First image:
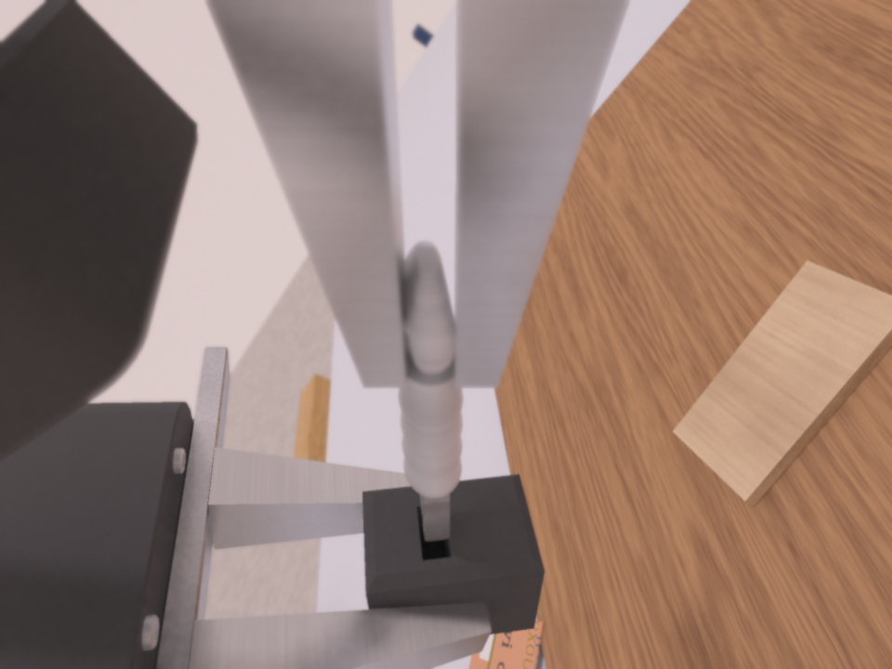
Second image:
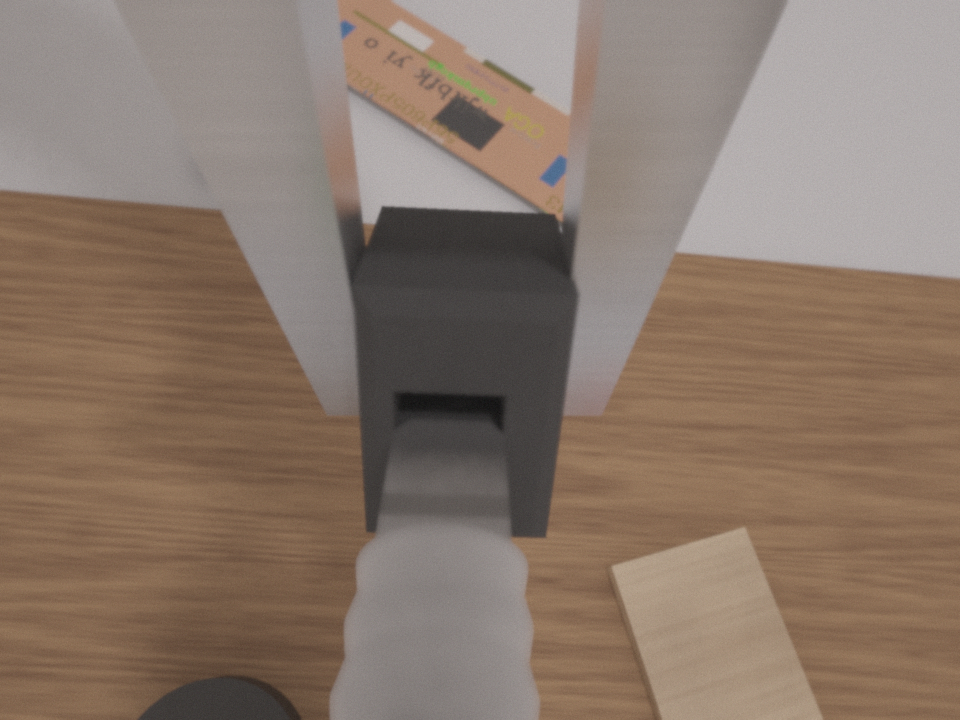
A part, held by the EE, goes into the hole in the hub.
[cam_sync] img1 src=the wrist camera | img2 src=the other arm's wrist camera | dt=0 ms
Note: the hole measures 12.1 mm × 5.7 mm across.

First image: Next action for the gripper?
It's lined up and straight, so slide it straight in.

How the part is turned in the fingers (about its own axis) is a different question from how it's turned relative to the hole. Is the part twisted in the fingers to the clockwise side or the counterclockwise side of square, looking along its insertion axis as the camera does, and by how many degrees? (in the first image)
the counterclockwise side, 7 degrees
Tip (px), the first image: (434, 521)
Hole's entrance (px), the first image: (433, 530)
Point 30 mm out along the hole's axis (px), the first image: (429, 432)
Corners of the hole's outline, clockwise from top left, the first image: (416, 506), (444, 503), (451, 557), (422, 560)
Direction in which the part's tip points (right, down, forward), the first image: [0.00, 0.75, 0.66]
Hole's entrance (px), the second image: (449, 415)
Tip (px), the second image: (449, 433)
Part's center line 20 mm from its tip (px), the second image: (441, 587)
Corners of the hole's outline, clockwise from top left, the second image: (392, 391), (506, 395), (503, 438), (393, 434)
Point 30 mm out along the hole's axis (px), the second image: (434, 664)
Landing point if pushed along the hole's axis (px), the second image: (450, 416)
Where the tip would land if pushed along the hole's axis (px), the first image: (434, 530)

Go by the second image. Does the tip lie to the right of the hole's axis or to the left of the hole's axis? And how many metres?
0.000 m
